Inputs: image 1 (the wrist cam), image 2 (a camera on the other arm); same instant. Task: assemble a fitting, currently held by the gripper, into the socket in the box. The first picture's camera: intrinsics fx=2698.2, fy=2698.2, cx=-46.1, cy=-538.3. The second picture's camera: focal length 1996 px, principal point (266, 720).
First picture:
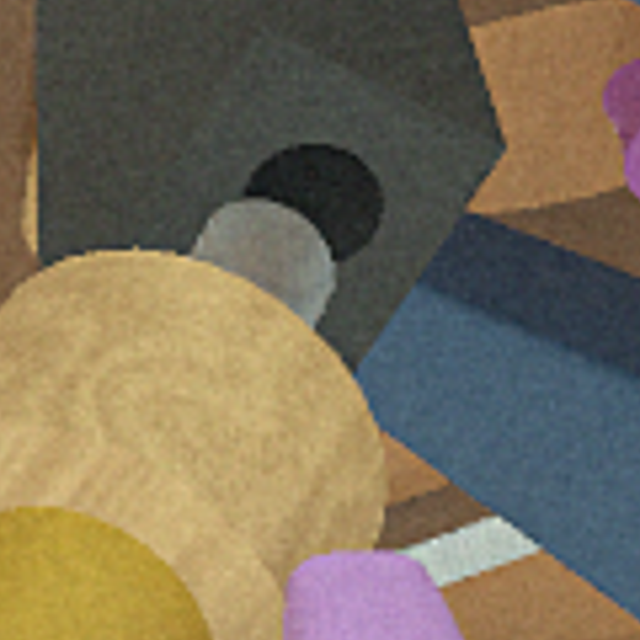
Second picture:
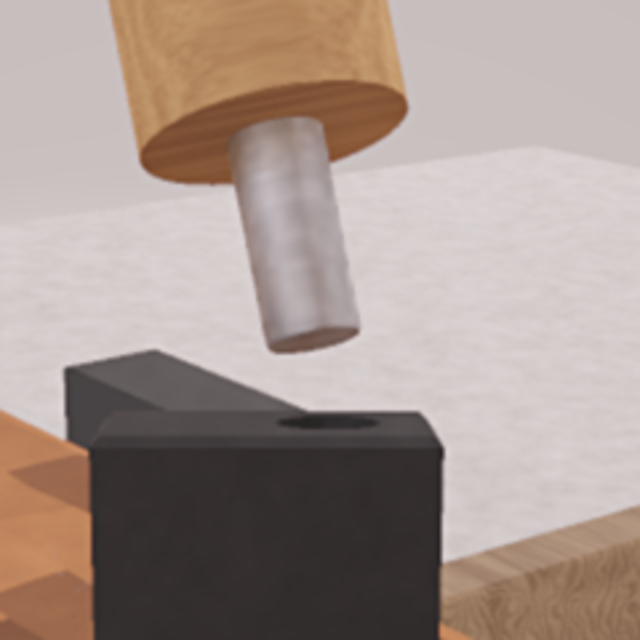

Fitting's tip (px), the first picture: (268, 258)
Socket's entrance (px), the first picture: (312, 206)
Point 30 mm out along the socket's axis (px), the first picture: (379, 557)
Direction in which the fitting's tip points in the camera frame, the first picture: [0.38, -0.29, 0.88]
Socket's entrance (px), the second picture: (328, 422)
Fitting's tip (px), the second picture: (314, 340)
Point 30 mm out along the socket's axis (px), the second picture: (331, 17)
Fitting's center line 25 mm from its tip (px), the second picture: (254, 35)
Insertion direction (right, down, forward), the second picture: [0.00, 0.96, 0.28]
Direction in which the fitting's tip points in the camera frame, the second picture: [0.19, 0.98, -0.04]
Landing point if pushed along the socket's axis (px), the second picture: (314, 417)
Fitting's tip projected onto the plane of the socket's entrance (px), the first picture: (258, 198)
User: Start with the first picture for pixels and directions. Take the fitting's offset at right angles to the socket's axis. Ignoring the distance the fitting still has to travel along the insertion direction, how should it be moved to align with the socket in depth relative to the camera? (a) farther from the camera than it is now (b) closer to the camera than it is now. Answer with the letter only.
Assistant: a
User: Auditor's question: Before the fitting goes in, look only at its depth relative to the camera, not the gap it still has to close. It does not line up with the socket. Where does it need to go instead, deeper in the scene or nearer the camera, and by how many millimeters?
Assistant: Deeper in the scene, 1 mm
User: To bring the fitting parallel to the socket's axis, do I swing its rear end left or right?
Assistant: Right
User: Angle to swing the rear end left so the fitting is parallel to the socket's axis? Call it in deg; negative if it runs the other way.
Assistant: -21
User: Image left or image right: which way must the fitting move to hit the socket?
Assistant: Image right
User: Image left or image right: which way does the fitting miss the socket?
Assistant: Image left
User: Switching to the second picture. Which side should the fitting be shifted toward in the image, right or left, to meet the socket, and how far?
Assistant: Right, 1 mm
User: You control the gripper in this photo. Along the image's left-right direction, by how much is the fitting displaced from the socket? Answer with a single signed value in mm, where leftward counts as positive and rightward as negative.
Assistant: +1 mm
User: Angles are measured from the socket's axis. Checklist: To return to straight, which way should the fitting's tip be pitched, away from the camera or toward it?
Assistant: The tip should be pitched 18° away from the camera.
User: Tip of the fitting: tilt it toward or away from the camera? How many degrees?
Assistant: Away, 18°
